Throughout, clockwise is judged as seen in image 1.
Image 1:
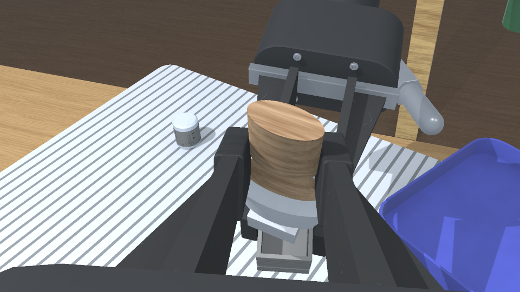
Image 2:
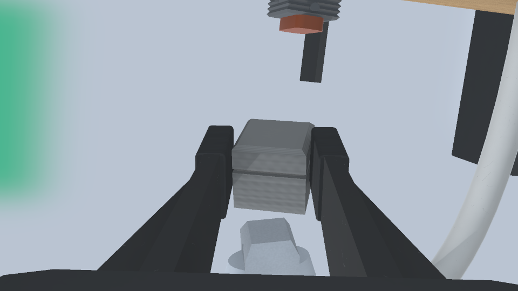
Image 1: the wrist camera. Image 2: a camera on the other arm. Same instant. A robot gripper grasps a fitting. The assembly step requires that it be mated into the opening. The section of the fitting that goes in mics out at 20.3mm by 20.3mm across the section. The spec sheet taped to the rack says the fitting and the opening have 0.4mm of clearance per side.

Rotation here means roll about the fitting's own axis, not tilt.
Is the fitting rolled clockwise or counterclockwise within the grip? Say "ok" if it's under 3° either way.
clockwise

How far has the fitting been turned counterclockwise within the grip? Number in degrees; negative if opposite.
-19
